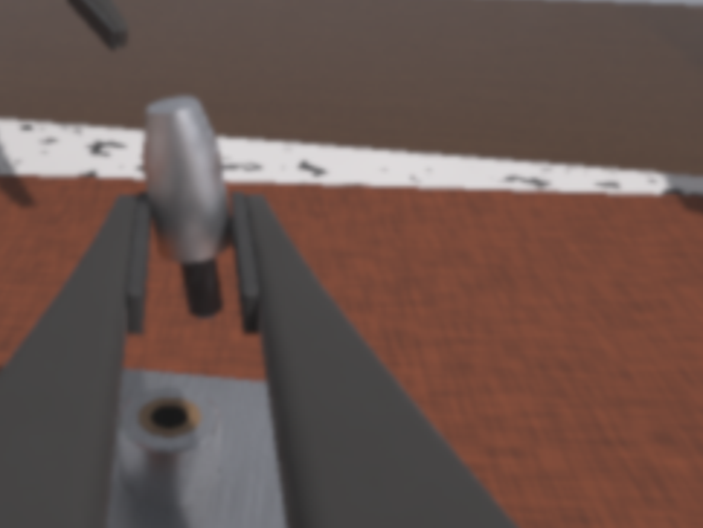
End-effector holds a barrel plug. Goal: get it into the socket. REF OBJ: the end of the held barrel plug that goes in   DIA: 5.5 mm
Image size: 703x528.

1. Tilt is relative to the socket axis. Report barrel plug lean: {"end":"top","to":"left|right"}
{"end":"top","to":"left"}
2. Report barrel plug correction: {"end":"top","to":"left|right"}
{"end":"top","to":"right"}
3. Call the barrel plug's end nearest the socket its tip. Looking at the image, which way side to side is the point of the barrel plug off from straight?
Right
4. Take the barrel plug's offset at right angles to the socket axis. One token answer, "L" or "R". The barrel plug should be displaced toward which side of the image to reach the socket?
L
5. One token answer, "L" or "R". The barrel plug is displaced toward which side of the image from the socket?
R
